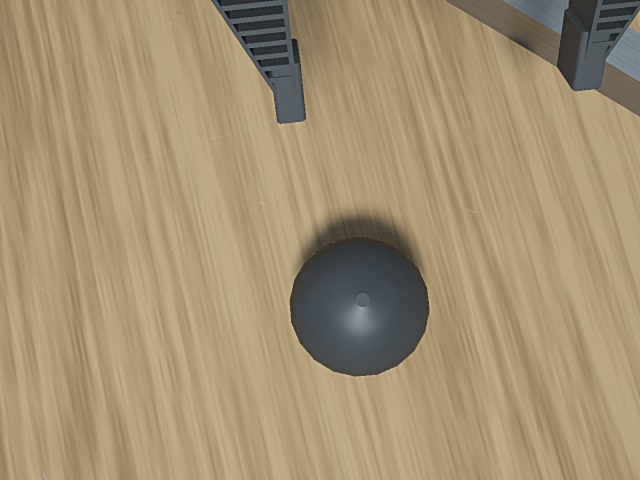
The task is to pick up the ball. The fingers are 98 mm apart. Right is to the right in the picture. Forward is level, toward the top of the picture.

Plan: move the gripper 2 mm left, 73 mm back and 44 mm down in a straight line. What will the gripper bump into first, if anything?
Nothing
